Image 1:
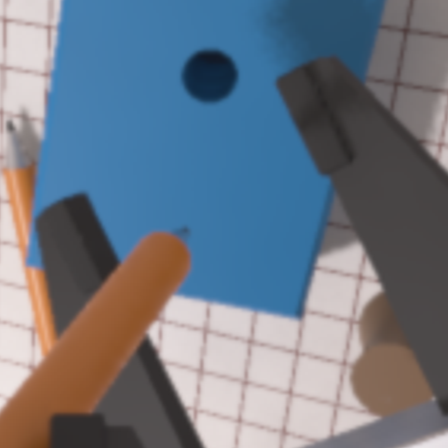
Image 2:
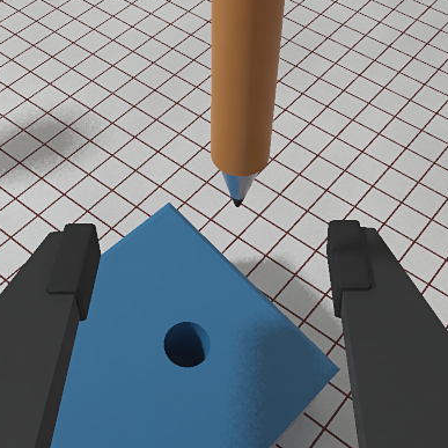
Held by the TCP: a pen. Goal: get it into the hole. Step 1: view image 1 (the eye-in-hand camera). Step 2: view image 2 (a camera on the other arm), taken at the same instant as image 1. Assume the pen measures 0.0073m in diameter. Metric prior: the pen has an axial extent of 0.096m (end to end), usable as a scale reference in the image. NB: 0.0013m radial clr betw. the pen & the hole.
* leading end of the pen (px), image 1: [185, 229]
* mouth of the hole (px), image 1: [209, 76]
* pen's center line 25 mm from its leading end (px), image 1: [127, 306]
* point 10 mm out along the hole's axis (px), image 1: [206, 94]
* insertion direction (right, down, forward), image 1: [0.17, -0.47, 0.87]
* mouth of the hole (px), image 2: [187, 344]
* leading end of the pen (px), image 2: [237, 205]
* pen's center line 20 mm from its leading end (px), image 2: [243, 98]
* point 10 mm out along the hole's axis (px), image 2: [192, 328]
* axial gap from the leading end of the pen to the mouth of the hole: 63.5 mm
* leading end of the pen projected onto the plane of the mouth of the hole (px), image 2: [187, 350]
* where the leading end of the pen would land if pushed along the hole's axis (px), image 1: [214, 81]
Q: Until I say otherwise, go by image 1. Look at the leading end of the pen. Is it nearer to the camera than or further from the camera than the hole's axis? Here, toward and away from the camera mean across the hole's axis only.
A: further
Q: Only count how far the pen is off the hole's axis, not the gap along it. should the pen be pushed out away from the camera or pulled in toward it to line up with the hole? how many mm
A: pulled in toward the camera, 0.8 mm
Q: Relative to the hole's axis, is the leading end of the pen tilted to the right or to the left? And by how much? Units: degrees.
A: right, 11°
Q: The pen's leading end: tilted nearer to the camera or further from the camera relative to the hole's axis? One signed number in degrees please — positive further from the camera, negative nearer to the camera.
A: 1
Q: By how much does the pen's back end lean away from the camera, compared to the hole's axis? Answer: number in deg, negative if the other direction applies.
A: -1
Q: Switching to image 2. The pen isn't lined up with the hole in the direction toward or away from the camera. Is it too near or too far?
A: Too near
